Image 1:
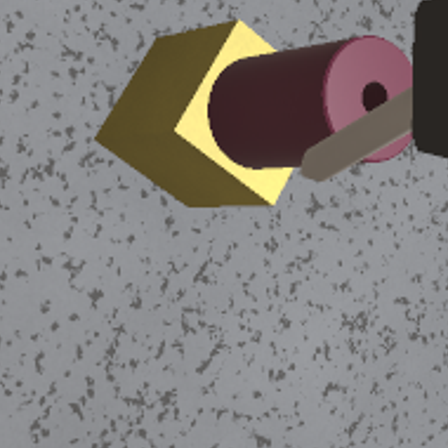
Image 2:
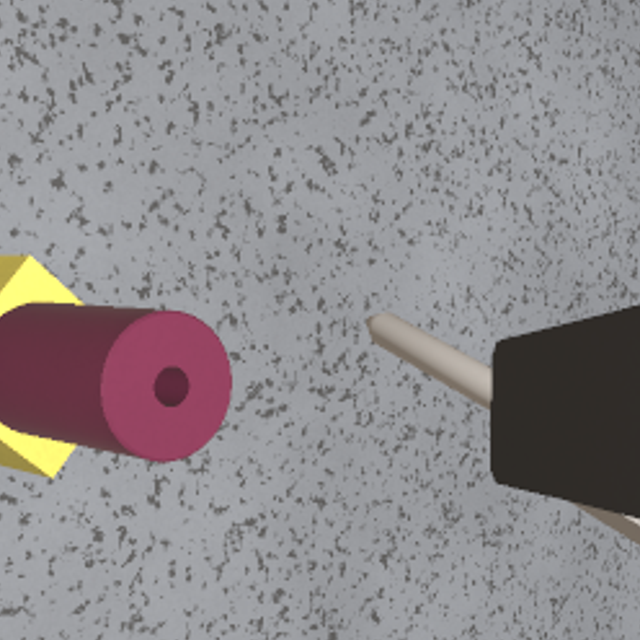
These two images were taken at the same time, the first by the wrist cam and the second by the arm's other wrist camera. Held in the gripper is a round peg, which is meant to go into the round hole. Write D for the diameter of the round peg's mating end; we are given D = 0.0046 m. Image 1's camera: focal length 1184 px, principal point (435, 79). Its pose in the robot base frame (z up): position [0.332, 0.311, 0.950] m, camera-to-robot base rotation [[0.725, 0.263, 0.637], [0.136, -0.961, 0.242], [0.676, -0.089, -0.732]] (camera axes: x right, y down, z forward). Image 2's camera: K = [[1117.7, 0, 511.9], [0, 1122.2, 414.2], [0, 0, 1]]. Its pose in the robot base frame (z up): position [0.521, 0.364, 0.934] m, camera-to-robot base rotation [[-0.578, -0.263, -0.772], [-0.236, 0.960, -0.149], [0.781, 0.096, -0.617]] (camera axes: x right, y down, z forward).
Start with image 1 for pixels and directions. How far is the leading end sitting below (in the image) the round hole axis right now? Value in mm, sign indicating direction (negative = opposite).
9.2
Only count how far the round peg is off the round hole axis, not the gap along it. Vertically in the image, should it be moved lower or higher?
Higher
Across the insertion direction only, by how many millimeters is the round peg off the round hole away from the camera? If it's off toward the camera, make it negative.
-22.5 mm
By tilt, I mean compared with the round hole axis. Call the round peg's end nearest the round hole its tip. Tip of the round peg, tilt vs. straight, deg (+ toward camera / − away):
3.0°
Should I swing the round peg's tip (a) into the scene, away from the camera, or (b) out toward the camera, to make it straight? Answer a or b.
a
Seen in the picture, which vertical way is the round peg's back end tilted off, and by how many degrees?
Up, 17.9°
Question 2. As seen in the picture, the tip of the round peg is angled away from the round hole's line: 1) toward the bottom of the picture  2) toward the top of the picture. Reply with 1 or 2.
1
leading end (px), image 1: (305, 171)
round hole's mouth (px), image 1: (375, 98)
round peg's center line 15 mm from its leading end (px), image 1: (378, 128)
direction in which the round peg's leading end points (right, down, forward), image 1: [-0.65, 0.39, 0.65]
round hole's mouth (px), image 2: (171, 386)
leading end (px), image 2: (371, 321)
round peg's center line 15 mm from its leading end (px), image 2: (445, 363)
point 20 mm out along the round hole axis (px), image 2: (276, 401)
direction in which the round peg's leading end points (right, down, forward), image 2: [-0.70, -0.40, 0.60]
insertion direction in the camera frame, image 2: [-0.78, -0.10, 0.62]
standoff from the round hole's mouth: 11.8 mm
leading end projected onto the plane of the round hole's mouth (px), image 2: (311, 317)
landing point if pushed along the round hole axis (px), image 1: (253, 174)
